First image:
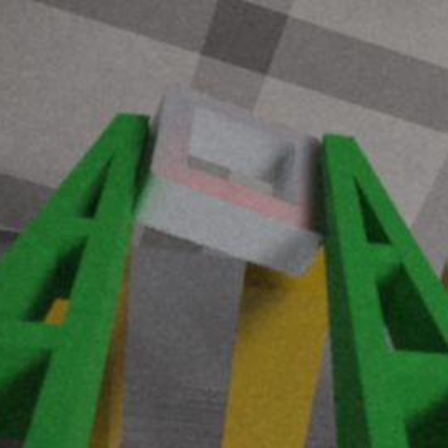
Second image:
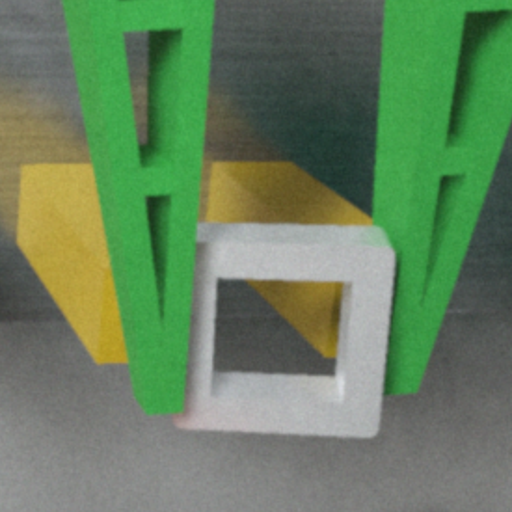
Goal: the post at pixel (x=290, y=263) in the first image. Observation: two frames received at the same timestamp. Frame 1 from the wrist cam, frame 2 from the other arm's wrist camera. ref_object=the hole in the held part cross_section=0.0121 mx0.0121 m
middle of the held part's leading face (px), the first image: [222, 197]
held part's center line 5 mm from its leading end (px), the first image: [240, 162]
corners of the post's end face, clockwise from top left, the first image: [249, 231], [332, 242], [333, 297], [243, 286]
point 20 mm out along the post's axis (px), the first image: [314, 119]
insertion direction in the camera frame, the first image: [-0.14, 0.86, 0.50]
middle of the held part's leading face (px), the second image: [275, 316]
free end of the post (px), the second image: [150, 315]
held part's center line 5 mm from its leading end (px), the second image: [279, 336]
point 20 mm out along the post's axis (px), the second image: [214, 395]
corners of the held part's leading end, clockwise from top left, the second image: [179, 221], [386, 225], [369, 410], [171, 401]
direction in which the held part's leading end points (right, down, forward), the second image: [0.19, -0.35, 0.92]
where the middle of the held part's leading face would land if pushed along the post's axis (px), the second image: [235, 277]
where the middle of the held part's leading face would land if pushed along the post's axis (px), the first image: [213, 275]
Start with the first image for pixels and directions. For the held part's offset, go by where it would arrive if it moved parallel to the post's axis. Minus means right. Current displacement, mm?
9 mm
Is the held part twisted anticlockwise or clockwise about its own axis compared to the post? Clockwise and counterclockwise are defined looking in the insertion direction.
anticlockwise
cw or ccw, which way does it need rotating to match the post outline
cw
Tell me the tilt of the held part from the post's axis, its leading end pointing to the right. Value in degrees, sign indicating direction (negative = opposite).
-17.4
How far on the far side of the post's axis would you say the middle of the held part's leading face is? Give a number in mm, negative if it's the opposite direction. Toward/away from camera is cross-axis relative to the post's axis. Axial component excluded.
-4
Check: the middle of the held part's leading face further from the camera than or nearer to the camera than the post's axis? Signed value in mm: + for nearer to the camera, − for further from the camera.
4
